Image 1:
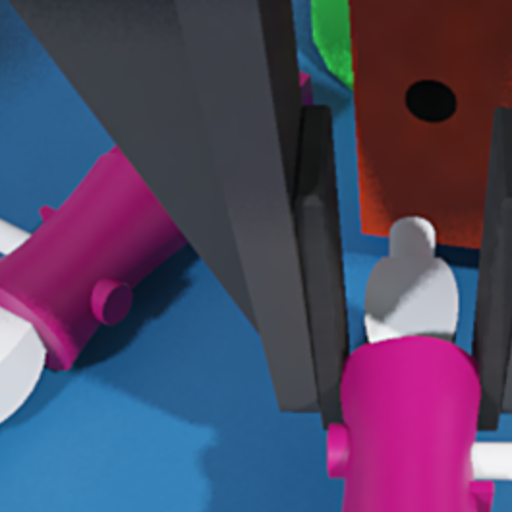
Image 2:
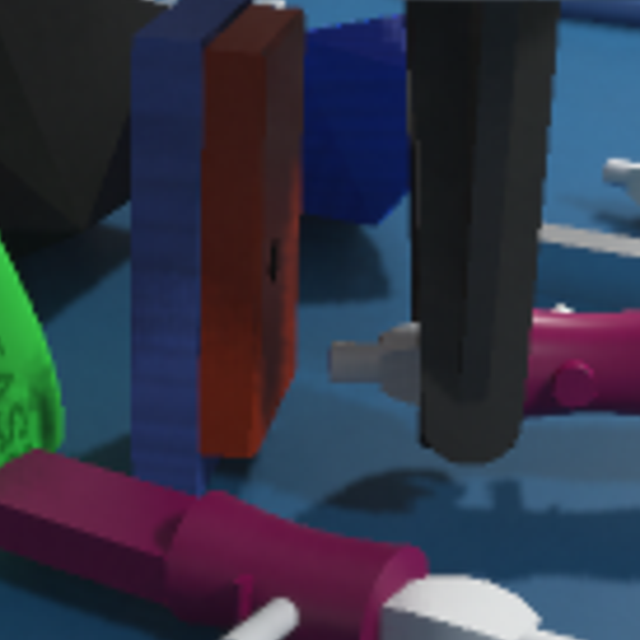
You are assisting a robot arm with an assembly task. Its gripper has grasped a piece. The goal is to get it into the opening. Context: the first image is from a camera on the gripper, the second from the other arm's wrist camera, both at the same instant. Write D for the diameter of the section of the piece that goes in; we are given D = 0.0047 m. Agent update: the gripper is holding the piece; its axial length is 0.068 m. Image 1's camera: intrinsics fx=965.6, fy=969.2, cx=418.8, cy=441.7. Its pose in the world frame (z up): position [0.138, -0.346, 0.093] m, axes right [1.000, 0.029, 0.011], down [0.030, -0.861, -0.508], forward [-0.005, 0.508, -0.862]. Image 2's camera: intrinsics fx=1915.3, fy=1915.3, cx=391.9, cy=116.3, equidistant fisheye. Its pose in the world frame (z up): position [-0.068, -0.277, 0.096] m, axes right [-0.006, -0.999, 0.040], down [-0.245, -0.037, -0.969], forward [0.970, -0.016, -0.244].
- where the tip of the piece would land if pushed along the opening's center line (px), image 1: (421, 185)
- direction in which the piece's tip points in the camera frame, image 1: [0.00, -0.85, 0.52]
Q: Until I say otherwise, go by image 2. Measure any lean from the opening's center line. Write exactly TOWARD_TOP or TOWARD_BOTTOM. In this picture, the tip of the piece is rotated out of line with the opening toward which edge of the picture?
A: TOWARD_BOTTOM
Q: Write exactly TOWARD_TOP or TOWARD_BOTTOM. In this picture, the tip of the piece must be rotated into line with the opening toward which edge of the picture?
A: TOWARD_TOP
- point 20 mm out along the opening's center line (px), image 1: (397, 252)
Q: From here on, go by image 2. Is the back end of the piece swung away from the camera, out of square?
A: Yes
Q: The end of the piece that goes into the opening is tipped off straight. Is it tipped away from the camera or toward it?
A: toward
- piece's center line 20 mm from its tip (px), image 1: (410, 387)
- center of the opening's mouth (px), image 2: (273, 260)
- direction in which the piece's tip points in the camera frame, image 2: [-1.00, -0.01, -0.04]
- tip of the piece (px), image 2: (330, 362)
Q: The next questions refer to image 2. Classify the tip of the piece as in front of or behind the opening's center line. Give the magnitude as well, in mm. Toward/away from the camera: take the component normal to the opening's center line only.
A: 3 mm behind
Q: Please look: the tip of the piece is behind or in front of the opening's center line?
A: behind
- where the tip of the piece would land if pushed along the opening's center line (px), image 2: (270, 357)
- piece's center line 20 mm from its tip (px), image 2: (505, 363)
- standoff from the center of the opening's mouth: 7 mm
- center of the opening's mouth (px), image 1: (430, 101)
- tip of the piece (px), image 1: (411, 232)
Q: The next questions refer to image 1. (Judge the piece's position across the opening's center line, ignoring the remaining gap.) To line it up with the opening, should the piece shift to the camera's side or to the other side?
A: the camera's side
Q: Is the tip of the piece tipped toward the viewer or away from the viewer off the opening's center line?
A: away
